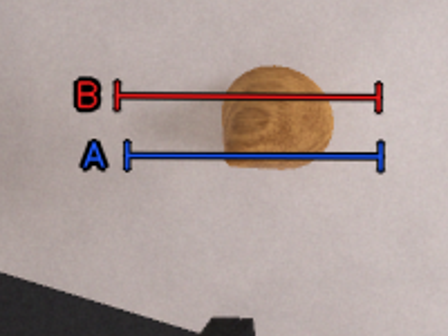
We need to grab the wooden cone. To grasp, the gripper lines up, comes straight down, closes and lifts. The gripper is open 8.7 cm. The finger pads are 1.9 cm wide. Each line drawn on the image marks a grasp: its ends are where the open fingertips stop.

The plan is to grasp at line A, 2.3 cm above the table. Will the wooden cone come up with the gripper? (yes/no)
yes
